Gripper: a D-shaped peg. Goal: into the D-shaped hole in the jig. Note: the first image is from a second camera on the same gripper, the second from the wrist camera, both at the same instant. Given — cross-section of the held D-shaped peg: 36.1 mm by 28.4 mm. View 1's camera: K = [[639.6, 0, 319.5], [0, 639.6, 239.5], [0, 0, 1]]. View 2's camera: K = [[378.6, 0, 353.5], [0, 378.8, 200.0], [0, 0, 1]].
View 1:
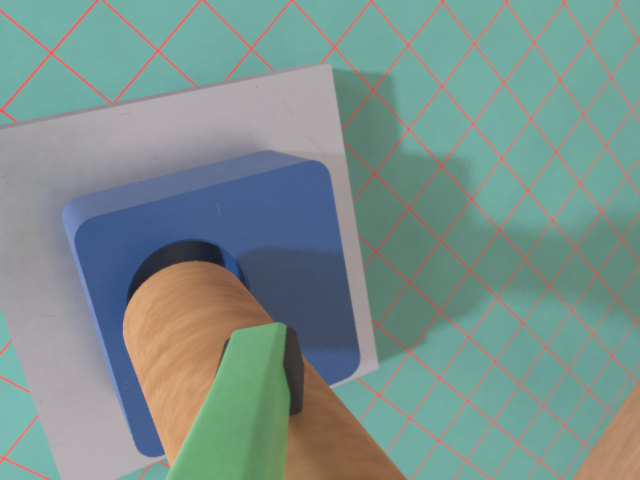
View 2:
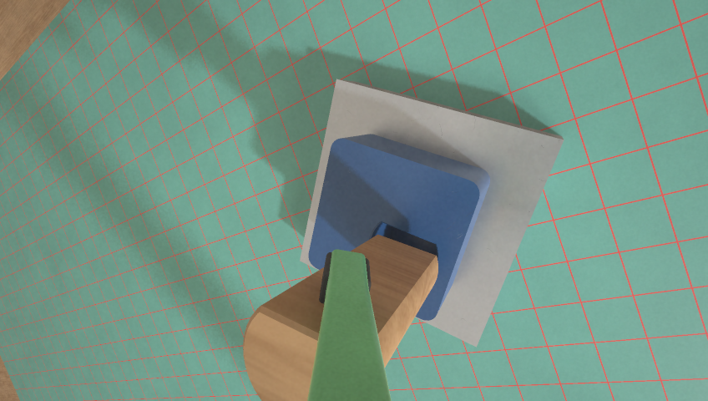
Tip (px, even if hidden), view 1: (188, 319)
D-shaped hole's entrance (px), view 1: (190, 299)
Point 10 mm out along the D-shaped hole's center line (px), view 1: (199, 309)
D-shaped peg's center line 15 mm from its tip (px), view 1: (202, 344)
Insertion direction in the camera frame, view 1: [-0.44, -0.21, 0.87]
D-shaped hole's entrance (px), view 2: (401, 251)
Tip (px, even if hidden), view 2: (401, 263)
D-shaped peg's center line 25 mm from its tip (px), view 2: (385, 279)
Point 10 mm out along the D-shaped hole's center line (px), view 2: (395, 257)
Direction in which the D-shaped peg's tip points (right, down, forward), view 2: [0.38, -0.11, 0.92]
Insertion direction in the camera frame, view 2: [0.44, -0.21, 0.87]
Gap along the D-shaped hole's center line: 13 mm
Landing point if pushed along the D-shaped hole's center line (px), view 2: (409, 254)
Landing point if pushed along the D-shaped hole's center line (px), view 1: (176, 305)

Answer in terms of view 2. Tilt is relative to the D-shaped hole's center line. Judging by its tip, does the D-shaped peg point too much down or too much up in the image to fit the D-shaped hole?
down

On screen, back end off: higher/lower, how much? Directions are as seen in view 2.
Higher, 6°

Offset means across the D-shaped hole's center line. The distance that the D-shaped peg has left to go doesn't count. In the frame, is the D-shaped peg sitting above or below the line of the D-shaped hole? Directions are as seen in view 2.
Below

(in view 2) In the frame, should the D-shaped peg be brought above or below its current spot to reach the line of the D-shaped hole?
Above

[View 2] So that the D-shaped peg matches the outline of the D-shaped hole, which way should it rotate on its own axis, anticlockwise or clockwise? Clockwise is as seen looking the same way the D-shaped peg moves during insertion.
Clockwise

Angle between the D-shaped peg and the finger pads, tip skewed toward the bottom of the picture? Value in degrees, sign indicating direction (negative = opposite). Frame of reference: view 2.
7

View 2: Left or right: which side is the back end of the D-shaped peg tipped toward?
Right

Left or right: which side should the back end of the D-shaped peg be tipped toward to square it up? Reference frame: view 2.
Left

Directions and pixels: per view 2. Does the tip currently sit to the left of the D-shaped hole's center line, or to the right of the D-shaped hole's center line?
Right
